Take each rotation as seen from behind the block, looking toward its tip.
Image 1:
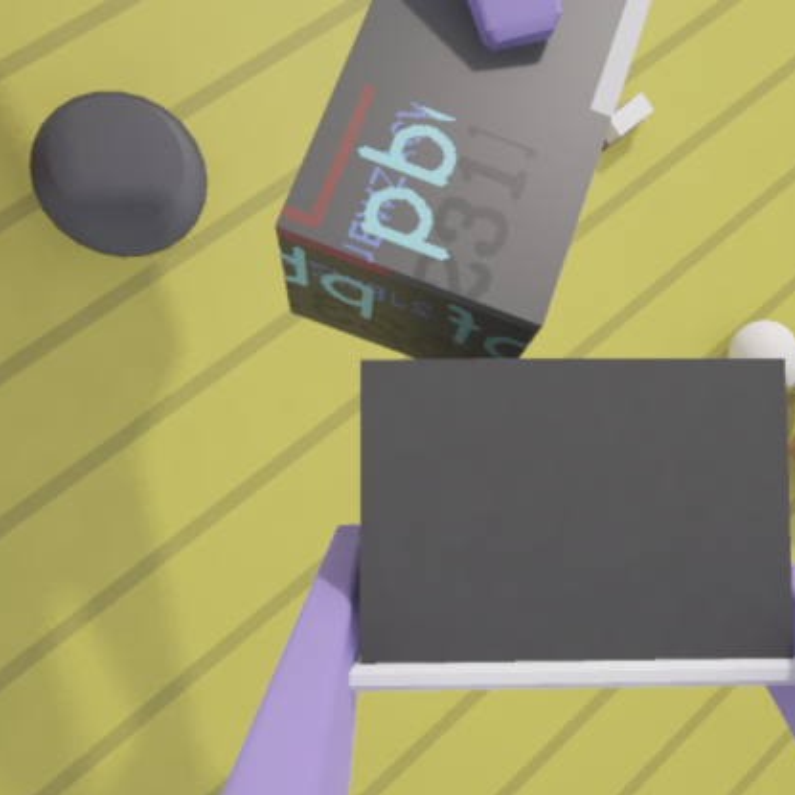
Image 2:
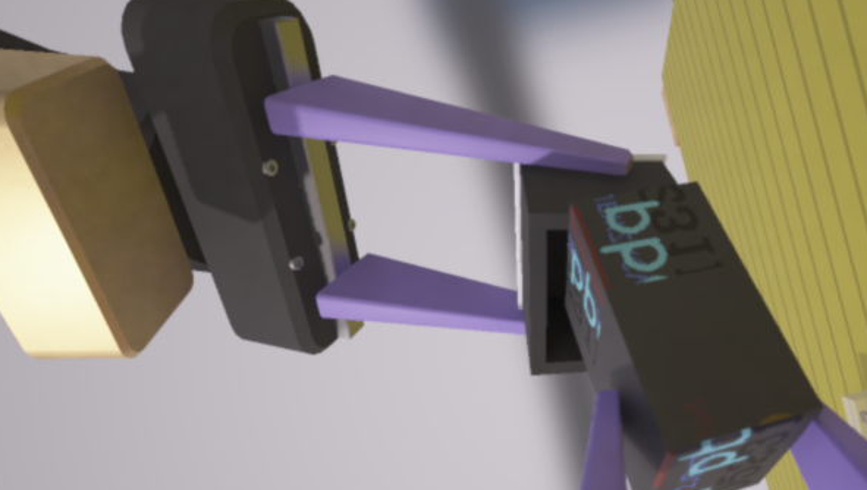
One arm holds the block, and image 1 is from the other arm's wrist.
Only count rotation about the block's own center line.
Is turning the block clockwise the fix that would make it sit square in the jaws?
No
